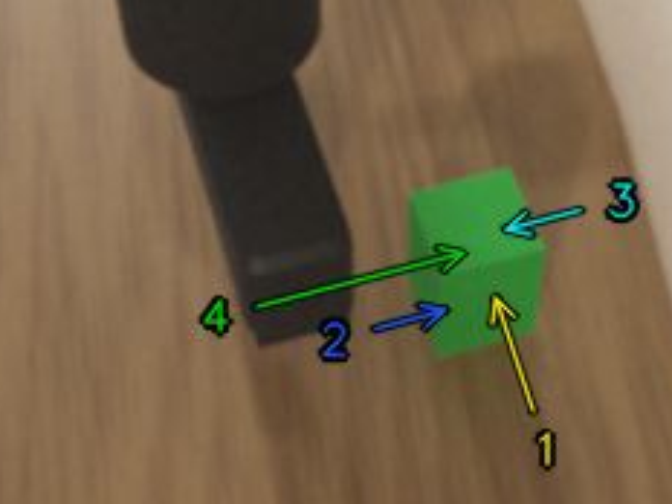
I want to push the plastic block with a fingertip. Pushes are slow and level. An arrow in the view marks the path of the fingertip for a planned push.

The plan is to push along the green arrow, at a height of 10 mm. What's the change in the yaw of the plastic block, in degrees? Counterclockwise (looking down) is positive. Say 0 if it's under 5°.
-29
